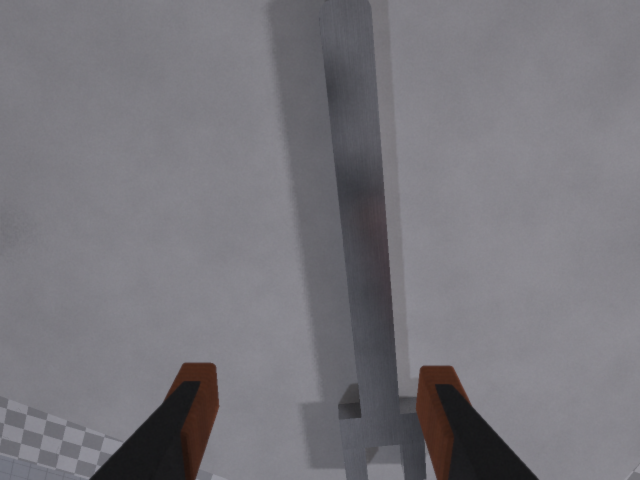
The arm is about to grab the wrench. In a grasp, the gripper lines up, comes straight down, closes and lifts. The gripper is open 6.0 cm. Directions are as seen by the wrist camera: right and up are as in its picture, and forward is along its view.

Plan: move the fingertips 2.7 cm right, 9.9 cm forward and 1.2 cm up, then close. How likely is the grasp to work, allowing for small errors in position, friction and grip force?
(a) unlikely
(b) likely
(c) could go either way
b

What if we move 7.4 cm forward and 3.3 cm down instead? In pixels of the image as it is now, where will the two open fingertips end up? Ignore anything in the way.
(255, 401) and (381, 403)

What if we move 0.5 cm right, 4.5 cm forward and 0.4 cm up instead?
(256, 338) and (403, 340)
